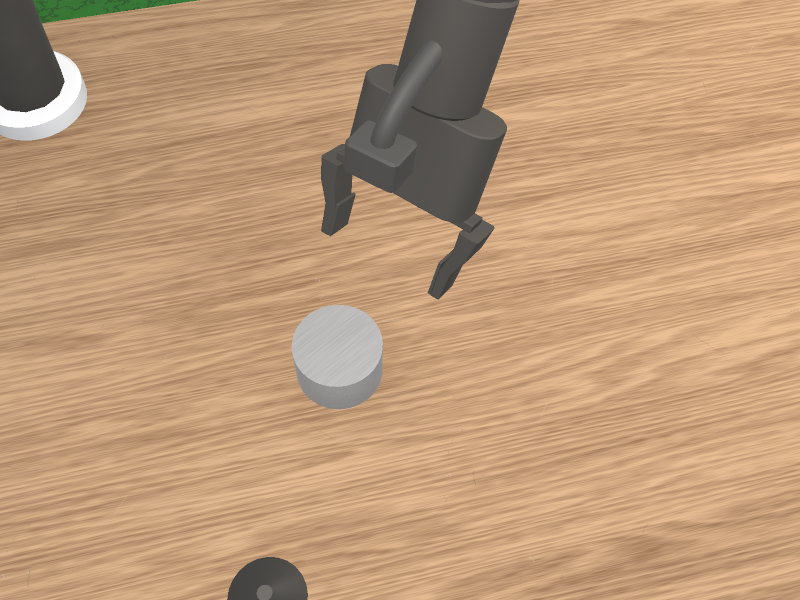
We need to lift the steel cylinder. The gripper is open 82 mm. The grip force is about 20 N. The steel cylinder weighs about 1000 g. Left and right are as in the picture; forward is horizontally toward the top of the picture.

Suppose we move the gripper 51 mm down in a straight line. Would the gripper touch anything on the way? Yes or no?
No
